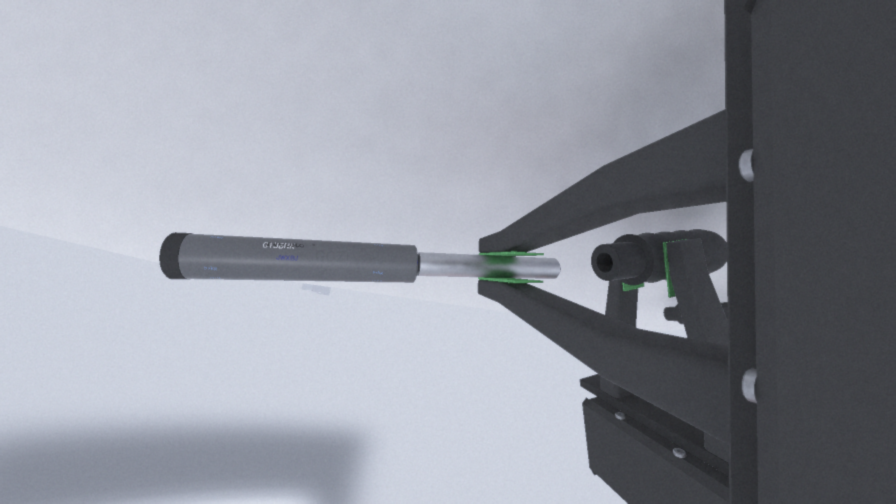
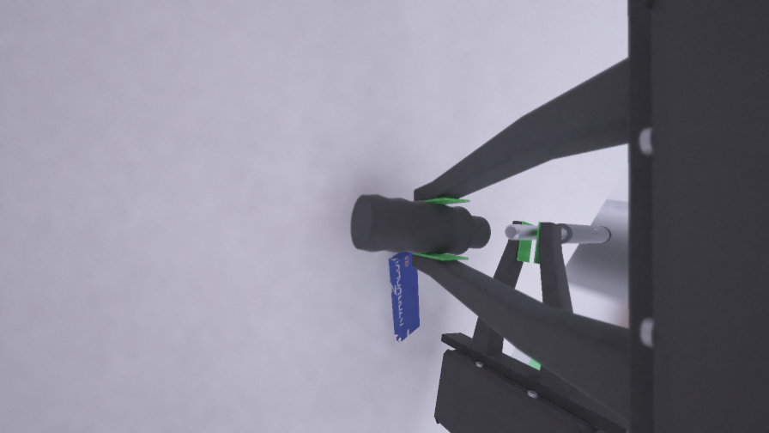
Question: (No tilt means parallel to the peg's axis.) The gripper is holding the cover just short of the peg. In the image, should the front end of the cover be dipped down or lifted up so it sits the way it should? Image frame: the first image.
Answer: up

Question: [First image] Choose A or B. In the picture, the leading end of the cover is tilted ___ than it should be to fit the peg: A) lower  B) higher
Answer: A

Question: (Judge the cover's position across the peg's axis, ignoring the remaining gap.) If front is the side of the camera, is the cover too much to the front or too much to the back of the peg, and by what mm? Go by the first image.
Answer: Too much to the front, 0.9 mm.

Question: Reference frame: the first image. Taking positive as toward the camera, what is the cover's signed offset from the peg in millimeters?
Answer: +0.9 mm

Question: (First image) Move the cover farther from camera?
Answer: Yes

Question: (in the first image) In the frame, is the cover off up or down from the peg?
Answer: up

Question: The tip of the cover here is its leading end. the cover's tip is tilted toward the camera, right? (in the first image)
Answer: yes

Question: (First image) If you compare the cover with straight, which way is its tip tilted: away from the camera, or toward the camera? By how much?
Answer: Toward the camera, 3 degrees

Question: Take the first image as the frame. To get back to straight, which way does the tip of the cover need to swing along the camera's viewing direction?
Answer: Away from the camera
